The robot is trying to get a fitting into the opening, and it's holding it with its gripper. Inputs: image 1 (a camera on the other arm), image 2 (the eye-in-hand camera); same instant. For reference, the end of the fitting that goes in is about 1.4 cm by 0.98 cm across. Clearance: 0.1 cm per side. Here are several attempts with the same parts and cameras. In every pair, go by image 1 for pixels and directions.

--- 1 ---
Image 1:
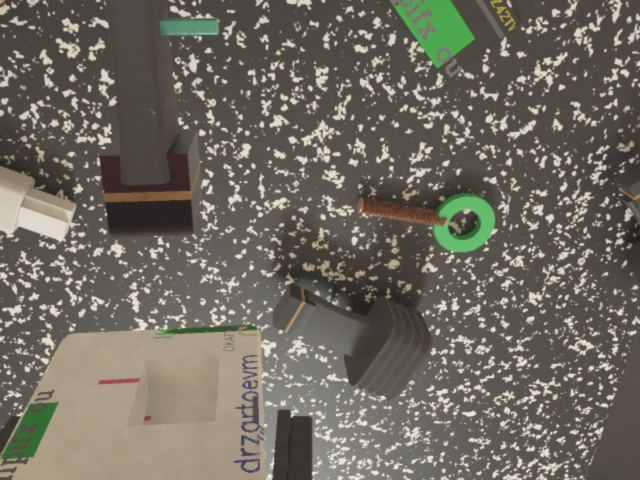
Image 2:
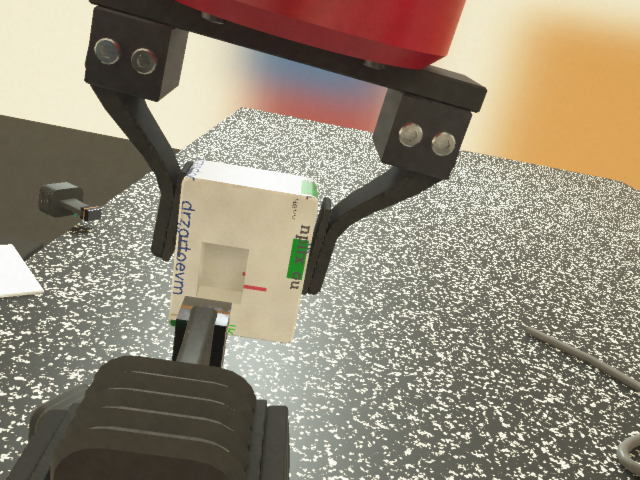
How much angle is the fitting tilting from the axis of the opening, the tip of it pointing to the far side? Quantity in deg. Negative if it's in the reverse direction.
0
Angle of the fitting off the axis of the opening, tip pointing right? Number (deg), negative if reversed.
0
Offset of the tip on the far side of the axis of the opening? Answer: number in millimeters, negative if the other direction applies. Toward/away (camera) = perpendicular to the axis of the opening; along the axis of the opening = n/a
-0.8
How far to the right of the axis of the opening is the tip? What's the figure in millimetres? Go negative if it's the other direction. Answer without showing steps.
-0.1
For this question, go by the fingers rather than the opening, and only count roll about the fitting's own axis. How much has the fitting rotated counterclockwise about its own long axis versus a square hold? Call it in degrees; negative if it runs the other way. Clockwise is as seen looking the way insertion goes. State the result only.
-11
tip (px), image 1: (160, 217)
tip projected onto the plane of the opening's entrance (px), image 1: (176, 391)
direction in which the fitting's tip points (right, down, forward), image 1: [0.00, 0.93, 0.36]
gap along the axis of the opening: 26.8 mm

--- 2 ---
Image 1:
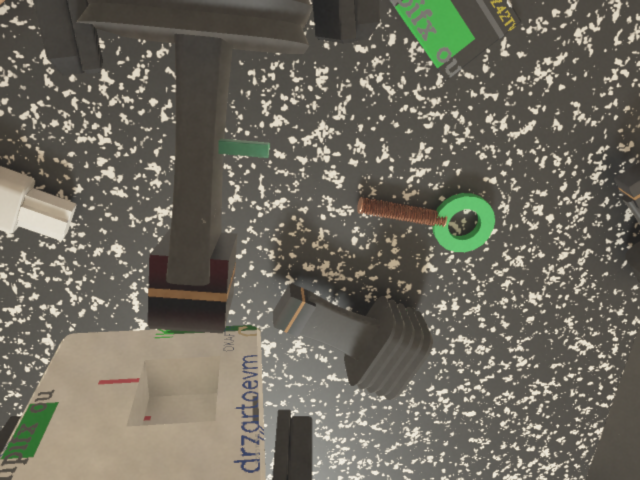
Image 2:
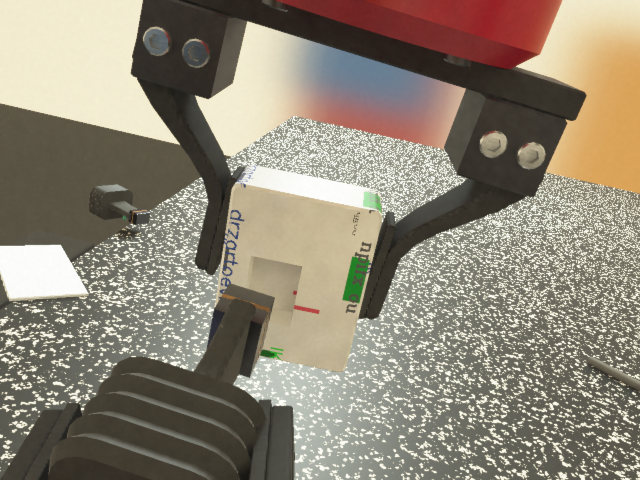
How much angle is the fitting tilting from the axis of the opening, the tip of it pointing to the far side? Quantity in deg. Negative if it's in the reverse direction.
-6
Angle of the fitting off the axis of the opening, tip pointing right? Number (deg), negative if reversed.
-7
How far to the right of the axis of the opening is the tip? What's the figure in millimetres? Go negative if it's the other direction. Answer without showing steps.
3.2
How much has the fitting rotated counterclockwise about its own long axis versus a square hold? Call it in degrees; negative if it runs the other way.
-14
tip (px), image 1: (193, 312)
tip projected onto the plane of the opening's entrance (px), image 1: (199, 387)
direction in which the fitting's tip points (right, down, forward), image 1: [-0.09, 0.97, 0.23]
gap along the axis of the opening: 12.4 mm

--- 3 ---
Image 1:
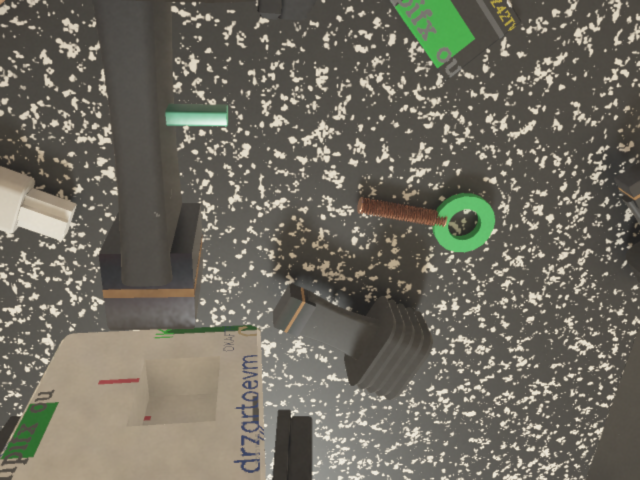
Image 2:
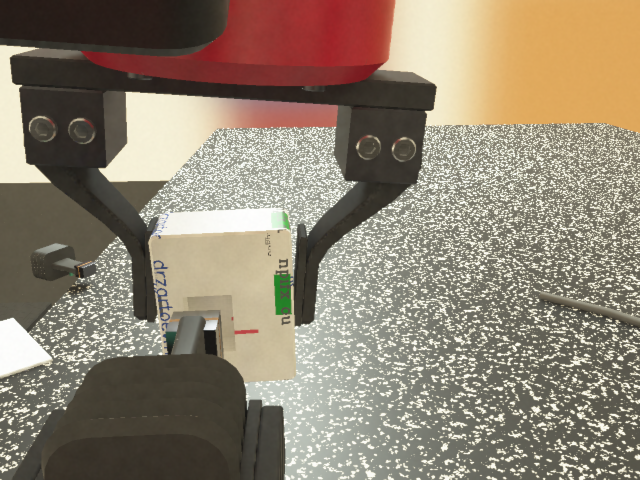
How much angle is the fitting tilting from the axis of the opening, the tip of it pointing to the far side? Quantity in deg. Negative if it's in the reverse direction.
4
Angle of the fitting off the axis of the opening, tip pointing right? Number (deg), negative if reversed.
-1
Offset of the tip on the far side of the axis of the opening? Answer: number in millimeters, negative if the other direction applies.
-7.1
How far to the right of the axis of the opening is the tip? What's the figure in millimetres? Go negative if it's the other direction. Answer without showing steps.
-1.1
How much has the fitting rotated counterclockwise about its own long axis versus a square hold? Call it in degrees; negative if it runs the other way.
0
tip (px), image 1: (160, 299)
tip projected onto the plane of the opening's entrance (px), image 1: (172, 419)
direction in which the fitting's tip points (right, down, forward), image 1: [-0.04, 0.90, 0.43]
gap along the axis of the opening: 18.3 mm

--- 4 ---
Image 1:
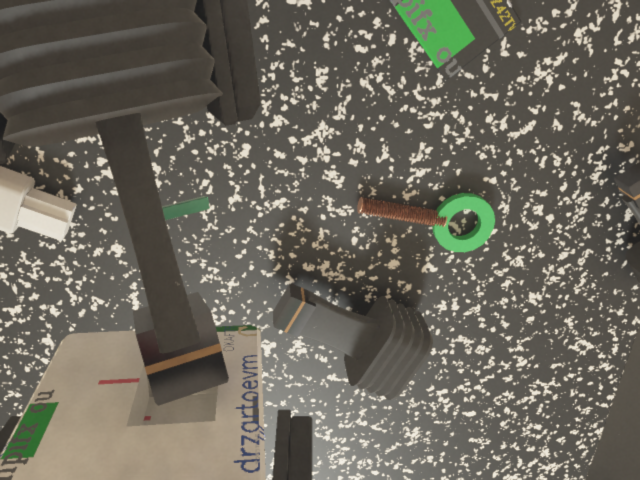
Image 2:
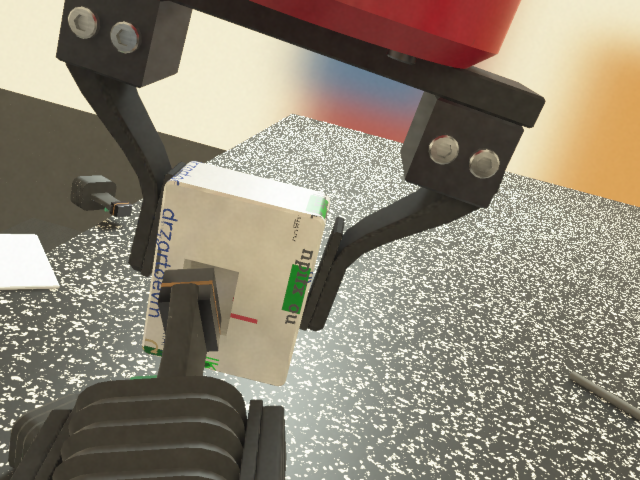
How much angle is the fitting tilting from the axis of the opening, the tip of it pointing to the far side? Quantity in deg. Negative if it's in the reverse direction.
-14
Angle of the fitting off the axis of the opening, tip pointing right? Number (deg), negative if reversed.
9
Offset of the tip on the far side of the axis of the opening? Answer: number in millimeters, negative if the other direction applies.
-2.7
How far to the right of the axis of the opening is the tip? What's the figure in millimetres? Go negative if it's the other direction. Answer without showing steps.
1.6
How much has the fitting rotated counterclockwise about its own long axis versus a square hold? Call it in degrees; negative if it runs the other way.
0
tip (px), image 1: (187, 377)
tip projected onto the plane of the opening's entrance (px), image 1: (189, 397)
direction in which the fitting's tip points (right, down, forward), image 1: [0.22, 0.96, 0.17]
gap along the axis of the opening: 3.3 mm

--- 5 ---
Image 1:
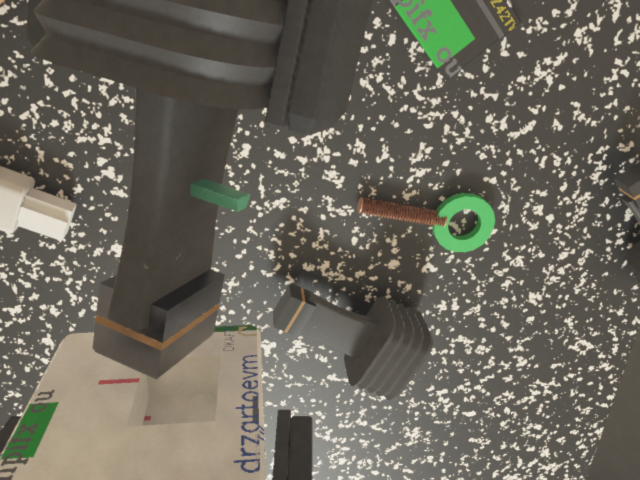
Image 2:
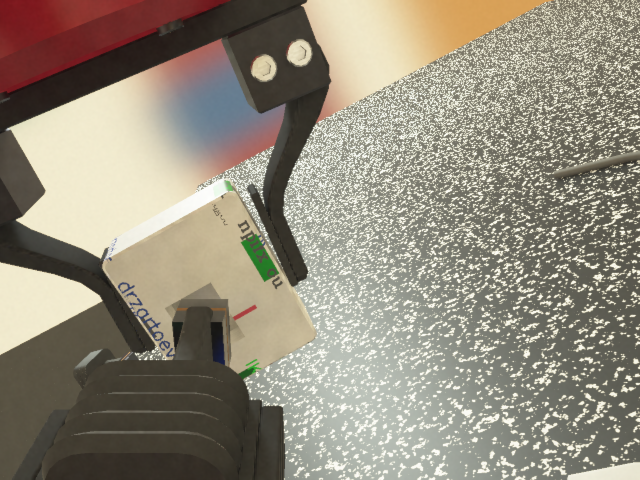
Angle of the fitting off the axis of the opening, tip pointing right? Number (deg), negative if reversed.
-12
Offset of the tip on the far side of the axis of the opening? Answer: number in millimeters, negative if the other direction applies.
-2.7
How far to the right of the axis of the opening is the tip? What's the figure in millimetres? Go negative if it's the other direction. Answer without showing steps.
-2.3
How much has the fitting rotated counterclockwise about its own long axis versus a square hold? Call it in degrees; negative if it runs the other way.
-1
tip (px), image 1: (156, 344)
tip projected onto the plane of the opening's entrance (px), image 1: (162, 401)
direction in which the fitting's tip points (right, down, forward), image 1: [-0.21, 0.92, 0.34]
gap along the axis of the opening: 9.4 mm

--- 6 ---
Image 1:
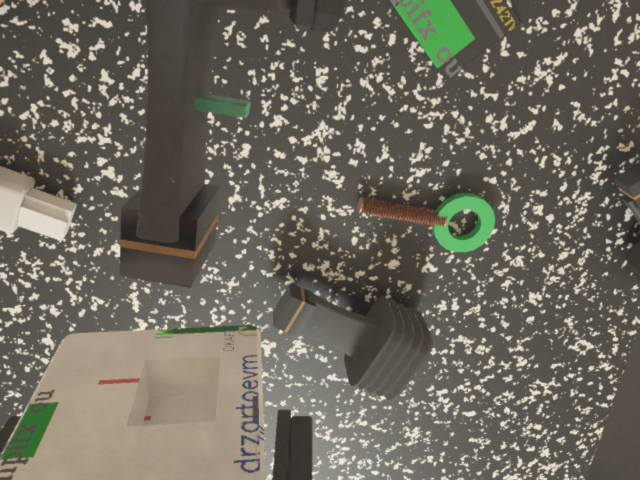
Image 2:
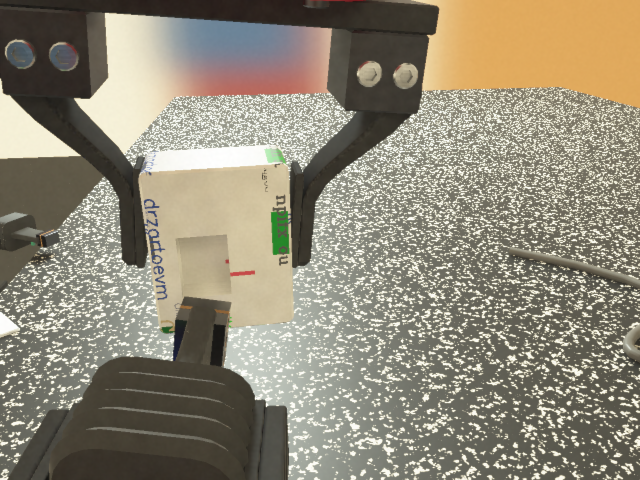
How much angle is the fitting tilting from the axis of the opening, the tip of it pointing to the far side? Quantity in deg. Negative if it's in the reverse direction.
3
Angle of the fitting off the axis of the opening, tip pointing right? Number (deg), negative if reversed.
-8
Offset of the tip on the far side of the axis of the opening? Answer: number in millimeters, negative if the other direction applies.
4.9
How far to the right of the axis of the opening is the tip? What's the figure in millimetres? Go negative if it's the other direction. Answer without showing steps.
0.7
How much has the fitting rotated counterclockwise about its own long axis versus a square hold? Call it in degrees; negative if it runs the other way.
-9
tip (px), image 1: (170, 261)
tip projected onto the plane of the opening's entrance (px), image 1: (180, 368)
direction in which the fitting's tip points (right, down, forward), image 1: [-0.15, 0.91, 0.38]
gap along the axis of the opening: 18.0 mm
